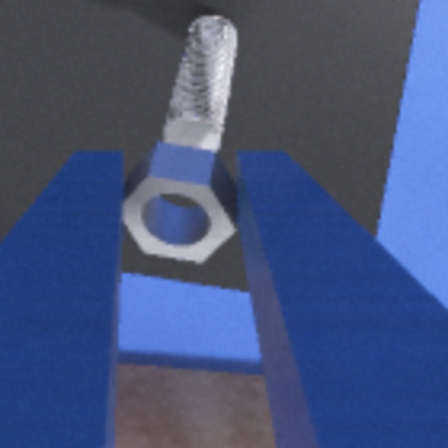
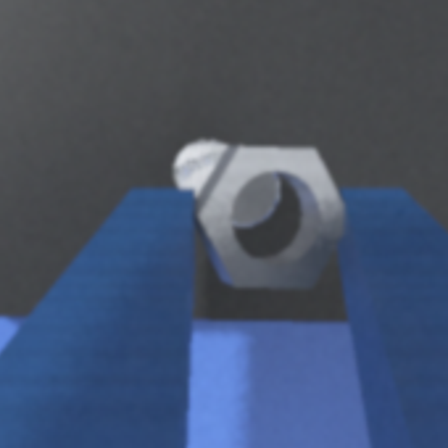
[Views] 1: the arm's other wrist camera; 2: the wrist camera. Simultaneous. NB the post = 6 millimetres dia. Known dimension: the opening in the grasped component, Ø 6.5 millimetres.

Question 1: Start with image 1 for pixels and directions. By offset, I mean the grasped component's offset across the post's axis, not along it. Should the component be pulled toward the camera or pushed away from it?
pushed
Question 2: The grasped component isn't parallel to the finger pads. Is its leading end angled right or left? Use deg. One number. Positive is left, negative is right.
-11
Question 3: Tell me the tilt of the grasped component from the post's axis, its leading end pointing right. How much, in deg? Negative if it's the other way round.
1
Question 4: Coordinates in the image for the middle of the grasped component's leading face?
(184, 182)
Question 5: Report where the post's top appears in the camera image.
(191, 139)
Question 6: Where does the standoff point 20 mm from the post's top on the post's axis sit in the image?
(161, 281)
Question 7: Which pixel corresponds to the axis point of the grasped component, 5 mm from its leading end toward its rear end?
(175, 219)
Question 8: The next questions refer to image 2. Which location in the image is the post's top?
(244, 189)
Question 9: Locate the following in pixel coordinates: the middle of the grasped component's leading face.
(260, 213)
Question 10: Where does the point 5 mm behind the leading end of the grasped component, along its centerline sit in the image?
(275, 217)
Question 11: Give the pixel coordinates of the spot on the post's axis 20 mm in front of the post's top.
(301, 214)
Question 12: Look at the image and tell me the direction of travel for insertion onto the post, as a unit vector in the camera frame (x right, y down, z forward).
[-0.17, 0.14, 0.97]
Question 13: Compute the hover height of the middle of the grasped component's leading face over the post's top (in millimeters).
8.0
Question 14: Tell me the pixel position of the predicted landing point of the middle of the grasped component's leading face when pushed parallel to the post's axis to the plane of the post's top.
(240, 203)
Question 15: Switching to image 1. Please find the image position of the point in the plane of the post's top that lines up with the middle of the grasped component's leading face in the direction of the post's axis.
(195, 131)
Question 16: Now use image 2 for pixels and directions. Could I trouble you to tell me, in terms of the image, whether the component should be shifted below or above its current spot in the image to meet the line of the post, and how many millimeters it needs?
Above, 1.1 mm
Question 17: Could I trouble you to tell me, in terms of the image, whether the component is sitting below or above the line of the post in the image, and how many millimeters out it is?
Below, 1.1 mm
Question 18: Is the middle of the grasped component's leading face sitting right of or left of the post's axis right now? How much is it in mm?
0.4 mm left
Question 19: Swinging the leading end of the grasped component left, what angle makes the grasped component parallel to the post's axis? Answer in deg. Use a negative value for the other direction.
-1
